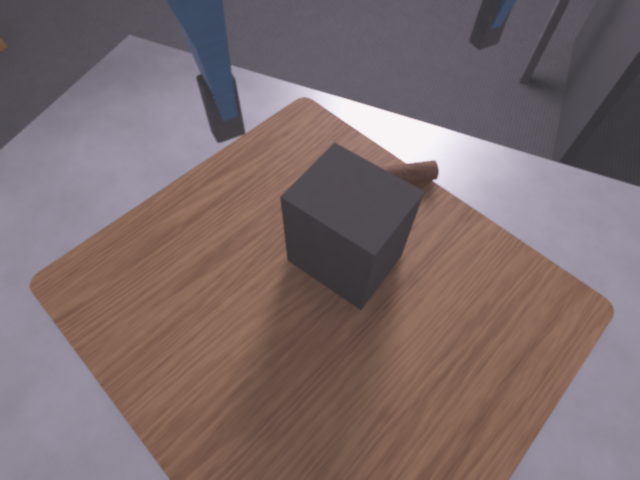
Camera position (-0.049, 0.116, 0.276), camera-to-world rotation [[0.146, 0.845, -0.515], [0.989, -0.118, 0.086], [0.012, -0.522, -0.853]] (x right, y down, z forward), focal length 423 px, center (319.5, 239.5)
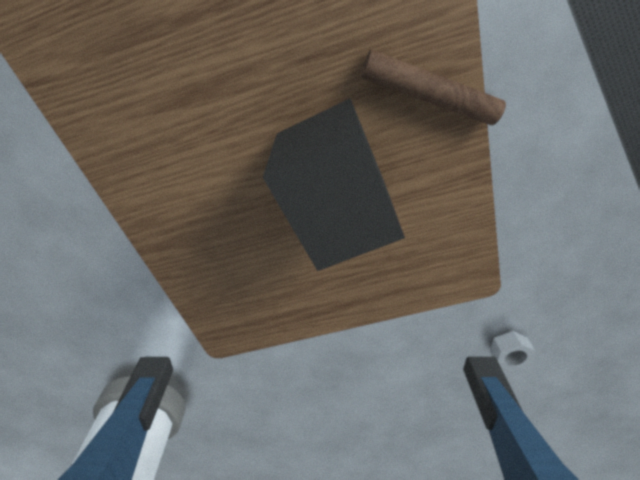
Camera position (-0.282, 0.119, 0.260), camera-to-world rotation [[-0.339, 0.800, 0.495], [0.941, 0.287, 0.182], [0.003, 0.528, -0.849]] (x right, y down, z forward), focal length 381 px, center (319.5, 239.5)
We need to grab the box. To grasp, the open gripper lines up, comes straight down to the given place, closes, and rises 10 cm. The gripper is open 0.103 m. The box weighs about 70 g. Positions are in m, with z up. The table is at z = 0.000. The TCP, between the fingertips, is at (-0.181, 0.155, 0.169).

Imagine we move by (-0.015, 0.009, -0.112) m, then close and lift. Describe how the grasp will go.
It's held firmly, and lifts cleanly.

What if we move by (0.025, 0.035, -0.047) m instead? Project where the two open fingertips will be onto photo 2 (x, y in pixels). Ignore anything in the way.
(265, 336) and (468, 335)

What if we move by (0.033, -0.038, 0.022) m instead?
(17, 455) and (331, 454)

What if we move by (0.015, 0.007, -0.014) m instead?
(195, 363) and (449, 363)

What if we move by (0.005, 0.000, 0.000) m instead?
(170, 372) and (456, 372)
